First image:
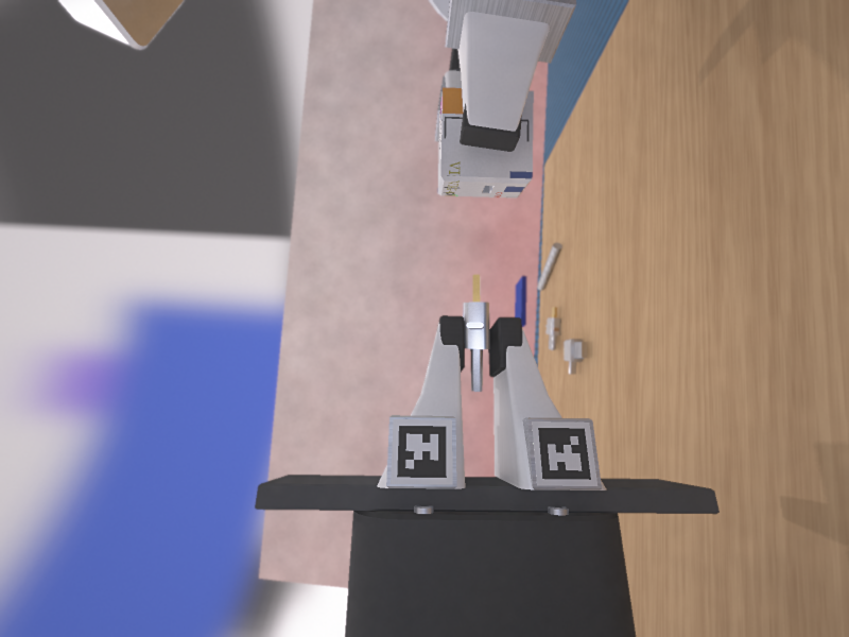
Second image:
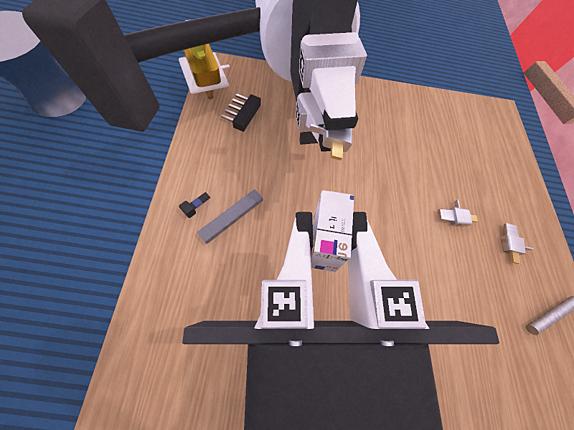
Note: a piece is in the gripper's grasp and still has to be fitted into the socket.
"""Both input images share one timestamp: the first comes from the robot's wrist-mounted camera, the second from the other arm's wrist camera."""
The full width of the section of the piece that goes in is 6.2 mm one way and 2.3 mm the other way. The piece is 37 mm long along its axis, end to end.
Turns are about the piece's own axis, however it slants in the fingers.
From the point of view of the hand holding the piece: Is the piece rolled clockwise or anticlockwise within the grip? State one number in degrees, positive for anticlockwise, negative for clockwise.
+12
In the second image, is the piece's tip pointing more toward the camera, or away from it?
Toward
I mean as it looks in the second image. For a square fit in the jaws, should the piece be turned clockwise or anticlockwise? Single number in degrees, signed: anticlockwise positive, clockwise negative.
+12
